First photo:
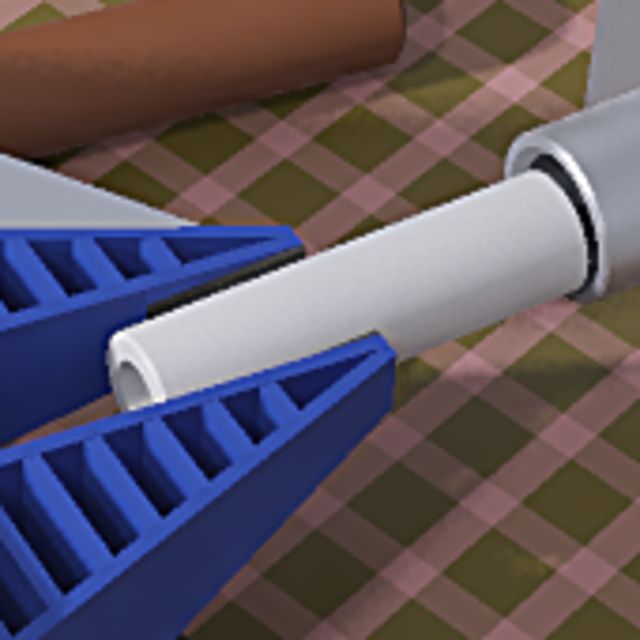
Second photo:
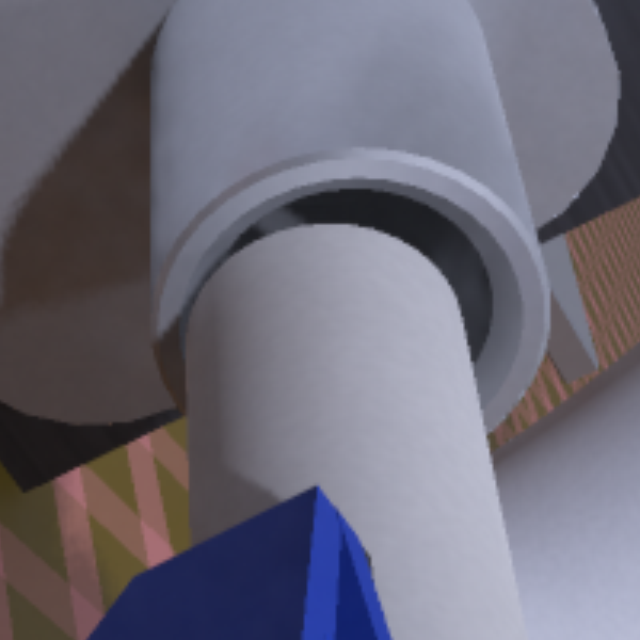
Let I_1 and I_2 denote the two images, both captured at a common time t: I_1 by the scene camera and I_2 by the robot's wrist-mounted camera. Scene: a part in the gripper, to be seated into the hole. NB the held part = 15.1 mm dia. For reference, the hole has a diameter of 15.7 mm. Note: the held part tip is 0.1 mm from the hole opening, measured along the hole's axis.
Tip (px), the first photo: (551, 230)
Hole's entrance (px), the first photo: (553, 220)
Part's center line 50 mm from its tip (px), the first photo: (186, 377)
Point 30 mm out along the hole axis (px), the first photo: (338, 306)
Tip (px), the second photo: (324, 343)
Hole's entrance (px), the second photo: (351, 327)
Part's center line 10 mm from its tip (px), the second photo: (336, 451)
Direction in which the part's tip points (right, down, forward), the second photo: [0.00, -0.52, 0.86]
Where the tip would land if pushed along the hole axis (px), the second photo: (324, 342)
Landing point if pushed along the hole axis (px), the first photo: (552, 230)
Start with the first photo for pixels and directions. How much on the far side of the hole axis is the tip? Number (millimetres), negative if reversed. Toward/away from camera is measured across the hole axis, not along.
1.3
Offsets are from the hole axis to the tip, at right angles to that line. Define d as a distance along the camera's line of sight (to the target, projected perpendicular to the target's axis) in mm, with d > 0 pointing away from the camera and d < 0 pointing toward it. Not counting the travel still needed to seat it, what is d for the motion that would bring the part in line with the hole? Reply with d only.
-1.3
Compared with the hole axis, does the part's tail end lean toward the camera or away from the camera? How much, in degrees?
0°
